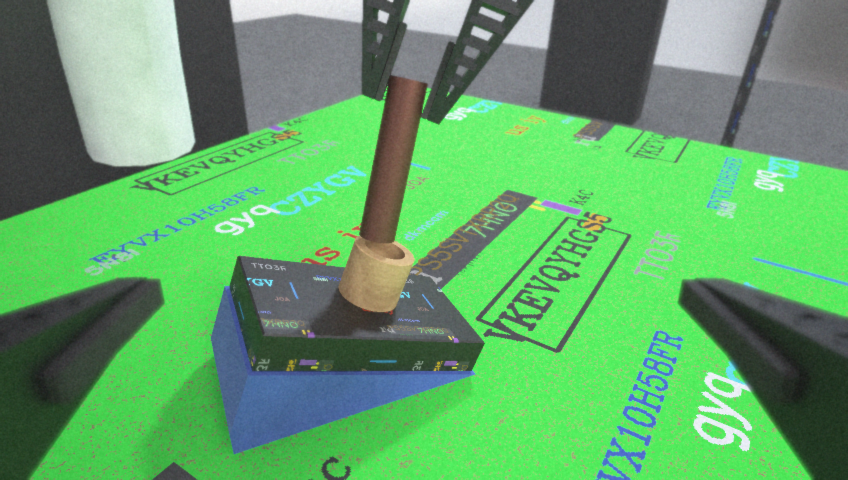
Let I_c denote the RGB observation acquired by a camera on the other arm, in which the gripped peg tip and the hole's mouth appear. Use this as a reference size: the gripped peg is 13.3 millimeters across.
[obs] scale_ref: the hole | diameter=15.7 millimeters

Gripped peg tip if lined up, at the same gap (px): x=388, y=240
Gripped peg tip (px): x=376, y=237
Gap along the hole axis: 3.4 mm
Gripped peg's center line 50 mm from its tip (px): x=404, y=99
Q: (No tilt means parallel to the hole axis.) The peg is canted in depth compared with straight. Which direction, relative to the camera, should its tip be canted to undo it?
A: Away from the camera
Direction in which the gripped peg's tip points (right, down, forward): [-0.21, 0.94, 0.27]
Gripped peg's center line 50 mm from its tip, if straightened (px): x=424, y=106
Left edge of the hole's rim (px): x=365, y=241
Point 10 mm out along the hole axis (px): x=394, y=224
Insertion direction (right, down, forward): [-0.35, 0.87, 0.34]
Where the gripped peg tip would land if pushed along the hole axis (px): x=373, y=245
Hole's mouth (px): x=385, y=248
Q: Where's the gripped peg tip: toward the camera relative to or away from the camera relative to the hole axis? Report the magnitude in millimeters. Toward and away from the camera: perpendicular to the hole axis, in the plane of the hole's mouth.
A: Toward, 0.5 mm
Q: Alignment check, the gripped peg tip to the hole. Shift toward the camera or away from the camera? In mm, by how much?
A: Away, 0.5 mm
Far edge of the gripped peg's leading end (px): x=379, y=232
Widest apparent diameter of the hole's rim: 42 px
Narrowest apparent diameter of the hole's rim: 16 px
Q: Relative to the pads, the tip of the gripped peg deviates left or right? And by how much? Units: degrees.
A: Right, 8.4°
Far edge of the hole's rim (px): x=387, y=241
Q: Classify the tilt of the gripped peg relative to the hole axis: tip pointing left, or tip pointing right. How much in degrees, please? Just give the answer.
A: Right, 8.4°
